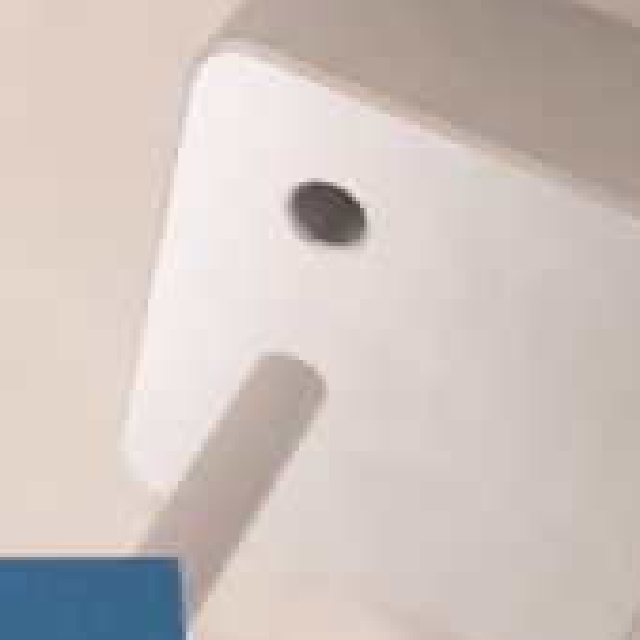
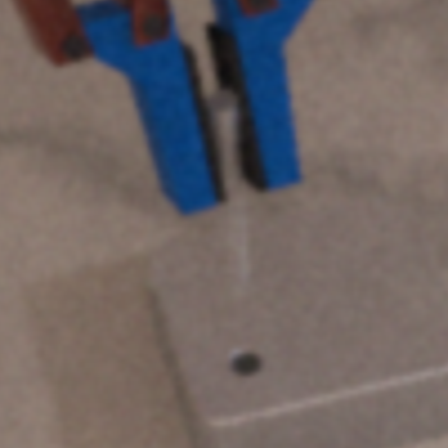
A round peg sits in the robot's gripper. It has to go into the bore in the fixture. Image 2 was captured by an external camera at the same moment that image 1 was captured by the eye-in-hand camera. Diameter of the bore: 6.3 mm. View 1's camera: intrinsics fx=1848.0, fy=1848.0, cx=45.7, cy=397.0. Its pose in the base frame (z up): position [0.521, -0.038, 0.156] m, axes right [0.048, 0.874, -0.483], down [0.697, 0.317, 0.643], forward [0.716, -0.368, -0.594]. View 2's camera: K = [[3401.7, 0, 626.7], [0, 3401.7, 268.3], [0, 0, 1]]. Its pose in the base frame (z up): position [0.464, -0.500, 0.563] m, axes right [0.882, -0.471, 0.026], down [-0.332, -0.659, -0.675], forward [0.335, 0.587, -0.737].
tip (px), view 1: (290, 383)
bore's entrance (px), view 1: (326, 217)
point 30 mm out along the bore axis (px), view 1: (160, 466)
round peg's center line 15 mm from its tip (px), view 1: (202, 524)
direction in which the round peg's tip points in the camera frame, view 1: [0.48, -0.65, 0.58]
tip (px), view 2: (233, 284)
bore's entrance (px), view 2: (246, 361)
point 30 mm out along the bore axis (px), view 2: (237, 260)
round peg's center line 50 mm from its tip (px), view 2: (221, 102)
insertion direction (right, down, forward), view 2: [-0.03, 0.68, 0.74]
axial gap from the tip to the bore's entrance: 18.0 mm
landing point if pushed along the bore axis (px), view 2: (239, 345)
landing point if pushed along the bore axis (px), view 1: (381, 239)

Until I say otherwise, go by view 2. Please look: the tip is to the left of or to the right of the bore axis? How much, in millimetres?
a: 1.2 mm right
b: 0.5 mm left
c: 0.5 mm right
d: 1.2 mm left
d
